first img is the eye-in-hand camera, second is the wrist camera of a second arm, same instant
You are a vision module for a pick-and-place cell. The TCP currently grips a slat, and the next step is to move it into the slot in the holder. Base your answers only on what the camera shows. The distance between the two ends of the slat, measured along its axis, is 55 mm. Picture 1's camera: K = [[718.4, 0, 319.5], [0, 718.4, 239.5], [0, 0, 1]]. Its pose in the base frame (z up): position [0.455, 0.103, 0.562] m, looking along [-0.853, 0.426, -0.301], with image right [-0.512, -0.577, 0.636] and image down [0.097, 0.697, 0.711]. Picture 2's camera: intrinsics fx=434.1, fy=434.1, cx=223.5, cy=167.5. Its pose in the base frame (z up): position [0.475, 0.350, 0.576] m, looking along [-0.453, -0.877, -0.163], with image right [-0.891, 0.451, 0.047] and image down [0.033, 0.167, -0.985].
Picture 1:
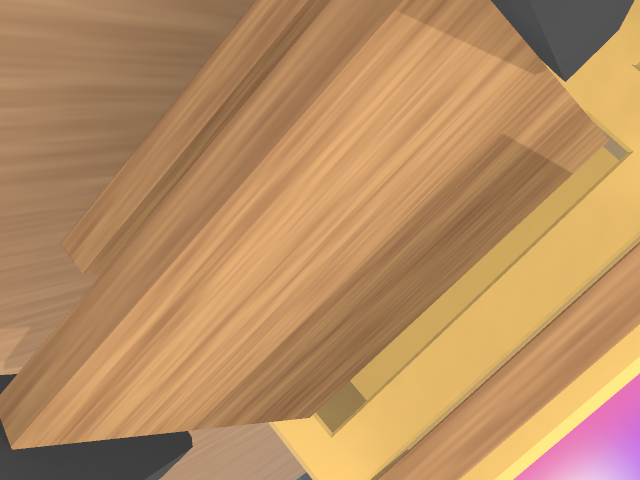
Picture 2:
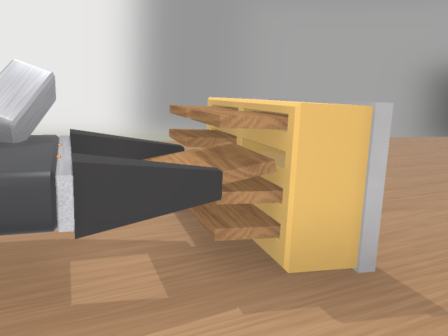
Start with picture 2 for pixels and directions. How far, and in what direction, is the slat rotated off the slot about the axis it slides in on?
2 degrees clockwise
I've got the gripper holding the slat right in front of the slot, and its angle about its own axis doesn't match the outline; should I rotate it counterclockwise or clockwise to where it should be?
Rotate it 2° counterclockwise.
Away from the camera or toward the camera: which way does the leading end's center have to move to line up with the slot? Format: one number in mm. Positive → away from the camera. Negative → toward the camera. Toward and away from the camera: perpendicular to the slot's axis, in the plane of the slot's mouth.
-0.2
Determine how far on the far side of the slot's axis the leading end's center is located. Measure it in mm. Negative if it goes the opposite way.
0.2
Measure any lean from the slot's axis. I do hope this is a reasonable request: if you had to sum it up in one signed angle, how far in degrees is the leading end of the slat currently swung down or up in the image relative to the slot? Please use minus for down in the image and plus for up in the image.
+12°
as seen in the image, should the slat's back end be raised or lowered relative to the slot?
it should be raised.
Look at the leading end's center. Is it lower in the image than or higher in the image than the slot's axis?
lower
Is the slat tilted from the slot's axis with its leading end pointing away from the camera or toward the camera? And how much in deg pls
away, 1°
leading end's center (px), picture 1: (434, 277)
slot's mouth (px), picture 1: (450, 284)
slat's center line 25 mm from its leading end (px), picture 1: (350, 257)
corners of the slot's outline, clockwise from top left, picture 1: (301, 396), (585, 114), (628, 151), (331, 433)
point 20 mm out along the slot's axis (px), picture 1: (415, 288)
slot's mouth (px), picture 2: (260, 151)
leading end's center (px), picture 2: (250, 154)
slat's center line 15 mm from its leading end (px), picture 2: (225, 160)
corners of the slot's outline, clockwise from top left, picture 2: (241, 138), (285, 152), (284, 169), (240, 151)
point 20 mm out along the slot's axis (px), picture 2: (225, 151)
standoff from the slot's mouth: 5.5 mm
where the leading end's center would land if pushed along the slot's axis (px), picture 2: (259, 154)
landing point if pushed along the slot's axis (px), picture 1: (443, 276)
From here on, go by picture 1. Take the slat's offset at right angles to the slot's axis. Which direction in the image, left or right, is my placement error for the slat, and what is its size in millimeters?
Left, 1.2 mm
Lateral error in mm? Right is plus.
-1.2 mm
